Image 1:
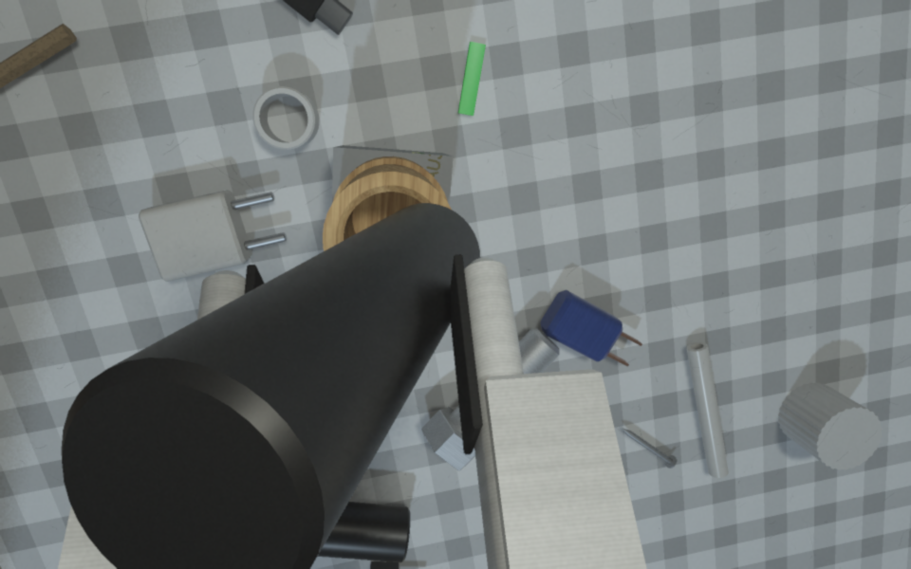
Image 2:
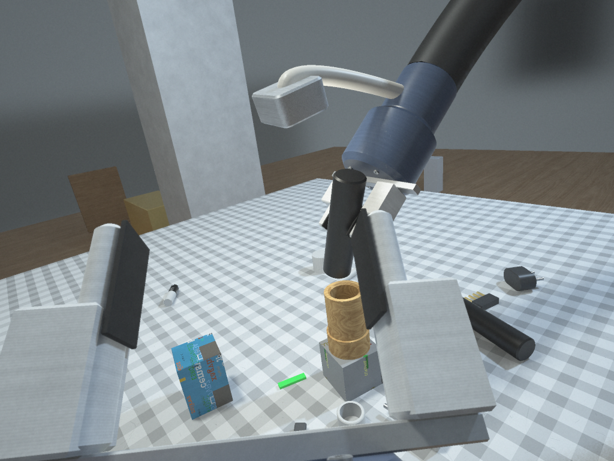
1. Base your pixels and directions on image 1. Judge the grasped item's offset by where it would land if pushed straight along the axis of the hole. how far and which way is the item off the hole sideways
9.8 mm right
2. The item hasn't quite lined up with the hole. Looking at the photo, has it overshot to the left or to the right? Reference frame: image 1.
It has overshot to the right.
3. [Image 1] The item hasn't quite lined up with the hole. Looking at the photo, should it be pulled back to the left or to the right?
It should be pulled back to the left.
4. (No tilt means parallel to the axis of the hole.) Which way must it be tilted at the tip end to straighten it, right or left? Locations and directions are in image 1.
left
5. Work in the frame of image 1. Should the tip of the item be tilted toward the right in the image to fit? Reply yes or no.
no
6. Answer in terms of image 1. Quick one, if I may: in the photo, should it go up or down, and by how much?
Up, 0.7 mm
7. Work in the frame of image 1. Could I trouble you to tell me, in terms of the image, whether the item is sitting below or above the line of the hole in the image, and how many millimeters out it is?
Below, 0.7 mm
